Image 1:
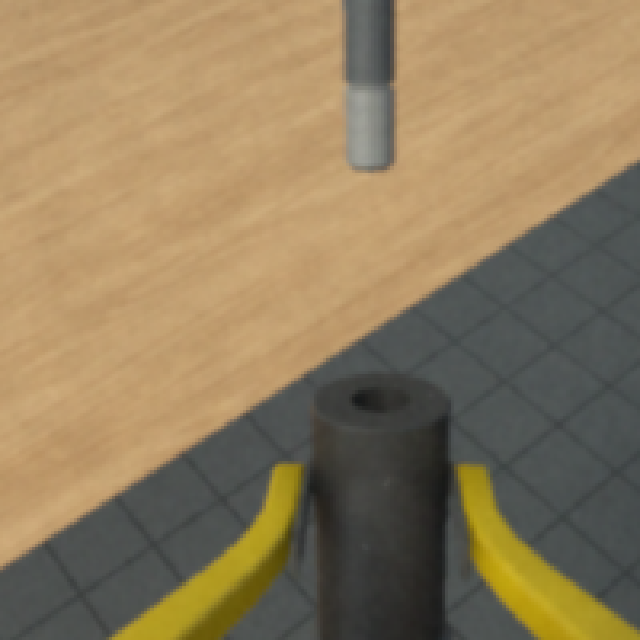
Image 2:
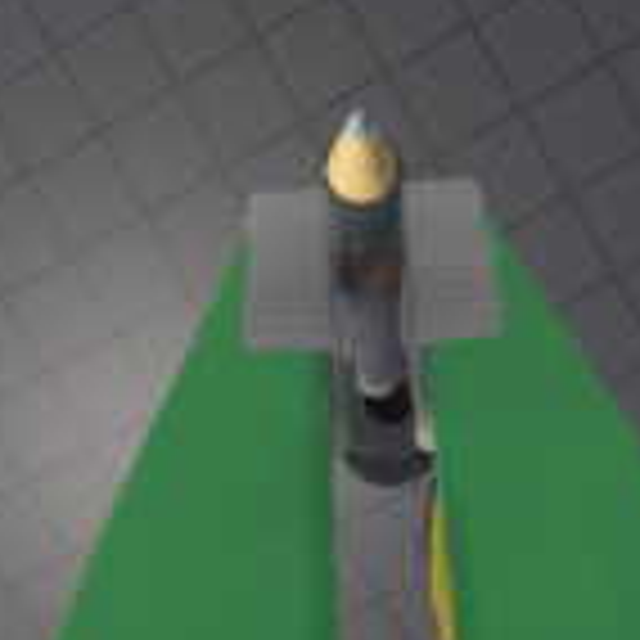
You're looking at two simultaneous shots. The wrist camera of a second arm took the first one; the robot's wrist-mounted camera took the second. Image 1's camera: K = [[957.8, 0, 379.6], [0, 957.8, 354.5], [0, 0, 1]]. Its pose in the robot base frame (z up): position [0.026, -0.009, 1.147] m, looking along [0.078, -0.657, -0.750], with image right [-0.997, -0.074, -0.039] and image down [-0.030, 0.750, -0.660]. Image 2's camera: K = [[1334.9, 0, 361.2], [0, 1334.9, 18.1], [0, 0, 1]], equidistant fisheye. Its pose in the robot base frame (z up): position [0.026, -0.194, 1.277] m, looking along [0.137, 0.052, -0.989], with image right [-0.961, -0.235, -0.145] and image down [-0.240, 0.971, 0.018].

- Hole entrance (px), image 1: (380, 399)
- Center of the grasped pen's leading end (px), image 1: (370, 168)
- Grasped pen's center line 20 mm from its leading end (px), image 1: (369, 27)
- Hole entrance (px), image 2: (389, 400)
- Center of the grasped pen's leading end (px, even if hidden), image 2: (377, 376)
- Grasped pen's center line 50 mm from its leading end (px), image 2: (372, 314)
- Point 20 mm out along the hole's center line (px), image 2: (388, 384)
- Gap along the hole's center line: 38.9 mm
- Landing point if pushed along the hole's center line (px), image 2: (379, 408)
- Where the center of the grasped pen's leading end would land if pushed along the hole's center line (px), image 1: (371, 404)
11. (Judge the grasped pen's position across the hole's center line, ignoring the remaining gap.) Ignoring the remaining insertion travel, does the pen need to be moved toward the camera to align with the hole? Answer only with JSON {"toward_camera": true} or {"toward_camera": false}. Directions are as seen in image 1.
{"toward_camera": false}
